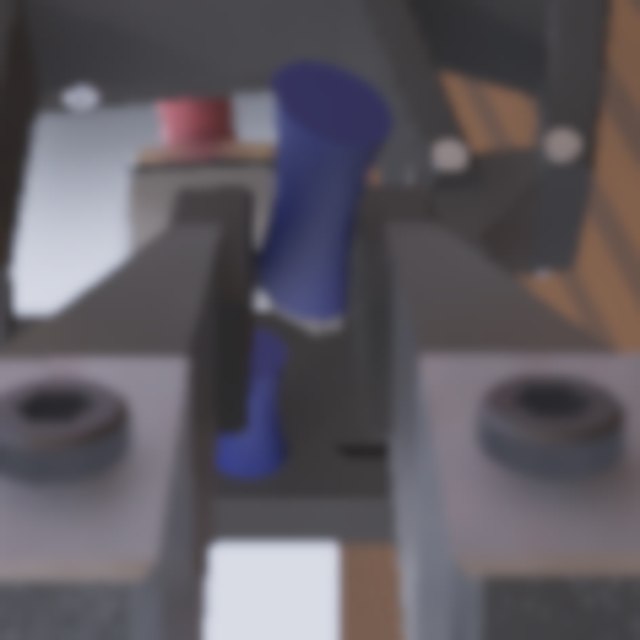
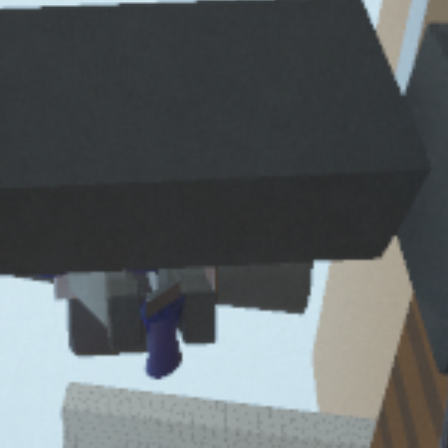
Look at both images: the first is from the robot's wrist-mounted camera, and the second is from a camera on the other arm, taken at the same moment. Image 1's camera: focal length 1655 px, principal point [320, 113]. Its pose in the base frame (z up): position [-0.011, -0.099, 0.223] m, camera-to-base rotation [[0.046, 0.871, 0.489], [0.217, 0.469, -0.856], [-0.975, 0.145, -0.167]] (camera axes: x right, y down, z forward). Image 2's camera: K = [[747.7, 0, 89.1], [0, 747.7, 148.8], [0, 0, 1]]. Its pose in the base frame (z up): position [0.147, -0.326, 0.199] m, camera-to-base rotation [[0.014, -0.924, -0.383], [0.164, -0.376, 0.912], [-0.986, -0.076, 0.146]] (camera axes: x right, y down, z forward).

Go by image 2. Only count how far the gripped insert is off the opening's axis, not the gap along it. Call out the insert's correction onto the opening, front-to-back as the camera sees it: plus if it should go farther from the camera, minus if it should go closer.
-4 mm
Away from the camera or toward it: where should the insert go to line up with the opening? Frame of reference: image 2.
Toward it
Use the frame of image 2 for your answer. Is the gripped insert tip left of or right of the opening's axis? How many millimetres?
10 mm left
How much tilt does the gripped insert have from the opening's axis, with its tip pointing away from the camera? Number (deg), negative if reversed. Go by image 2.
-1
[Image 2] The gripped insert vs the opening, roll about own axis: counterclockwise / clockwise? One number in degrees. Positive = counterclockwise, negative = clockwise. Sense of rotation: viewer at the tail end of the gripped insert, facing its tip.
-31
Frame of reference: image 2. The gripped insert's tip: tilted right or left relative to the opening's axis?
left
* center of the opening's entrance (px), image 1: [368, 451]
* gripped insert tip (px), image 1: [294, 314]
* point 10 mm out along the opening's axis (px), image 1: [371, 418]
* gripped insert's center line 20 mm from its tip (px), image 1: [315, 199]
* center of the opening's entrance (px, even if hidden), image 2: [264, 133]
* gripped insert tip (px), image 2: [161, 289]
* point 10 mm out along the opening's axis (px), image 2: [250, 182]
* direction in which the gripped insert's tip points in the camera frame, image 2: [-0.09, -0.62, -0.78]
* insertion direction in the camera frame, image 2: [-0.01, -0.62, -0.78]
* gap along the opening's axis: 52 mm
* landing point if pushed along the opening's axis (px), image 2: [189, 94]
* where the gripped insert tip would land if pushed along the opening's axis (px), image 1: [298, 511]
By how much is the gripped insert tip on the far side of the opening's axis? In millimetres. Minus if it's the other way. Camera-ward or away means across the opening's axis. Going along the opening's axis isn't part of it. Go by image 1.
-7
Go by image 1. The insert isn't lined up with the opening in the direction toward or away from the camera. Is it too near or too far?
Too near
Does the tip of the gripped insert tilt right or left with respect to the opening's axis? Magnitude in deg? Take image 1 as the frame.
5 degrees left
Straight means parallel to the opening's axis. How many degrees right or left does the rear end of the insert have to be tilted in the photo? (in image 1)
5° left.
